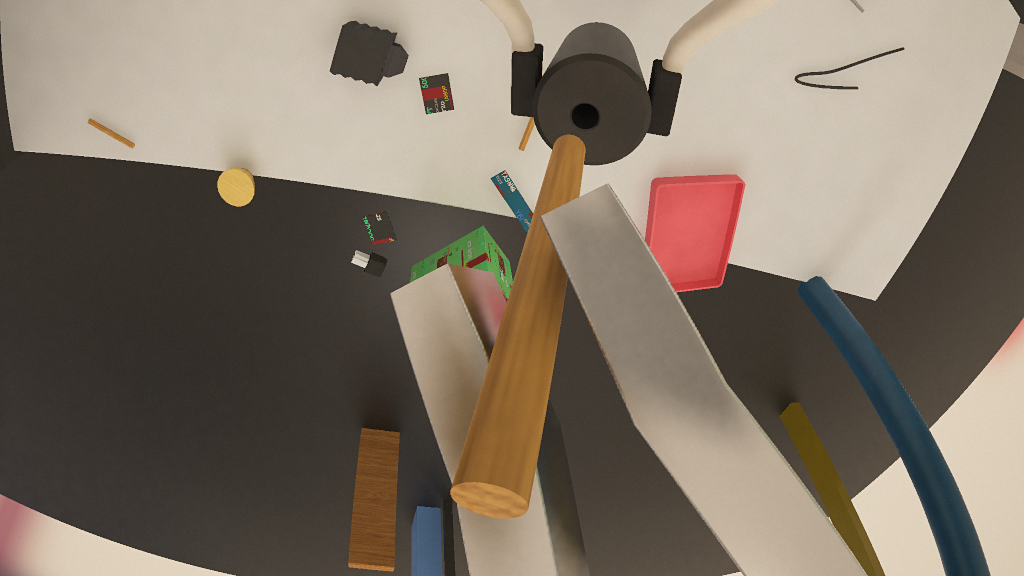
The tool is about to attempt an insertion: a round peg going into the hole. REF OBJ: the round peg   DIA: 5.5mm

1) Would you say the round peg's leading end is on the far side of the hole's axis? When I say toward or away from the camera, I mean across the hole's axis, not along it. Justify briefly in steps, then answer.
Tip at (569, 149), hole at (585, 116)
Gap along the axis ≈ 24.1 mm
Pushed straight in, it lands at (577, 109)
Its miss has a component of 5.9 px to the near side
Scale that way ≈ 4.34 px/mm
Offset = 5.9 / 4.34 = 1.4 mm
=> No

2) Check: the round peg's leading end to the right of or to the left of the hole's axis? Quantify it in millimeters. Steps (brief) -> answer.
Tip at (569, 149), hole at (585, 116)
Gap along the axis ≈ 24.1 mm
Pushed straight in, it lands at (577, 109)
Its miss has a component of 8.3 px left
Scale that way ≈ 4.66 px/mm
Offset = 8.3 / 4.66 = 1.8 mm
=> Left, 1.8 mm

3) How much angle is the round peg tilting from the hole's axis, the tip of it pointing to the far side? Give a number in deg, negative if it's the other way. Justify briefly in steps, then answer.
Tip at (569, 149)
50 mm back along its center line: (519, 374)
If it were straight, that would be at (518, 373)
The difference has a component of 1.2 px to the far side
At about 7.67 px/mm, that's 1.2 / 7.67 = 0.2 mm
Its rear end leans asin(0.2 / 50) = 0° that way
=> 0

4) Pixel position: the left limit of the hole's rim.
(571, 114)

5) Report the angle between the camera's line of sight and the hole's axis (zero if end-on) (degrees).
18°

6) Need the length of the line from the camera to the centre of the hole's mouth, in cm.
10.5 cm
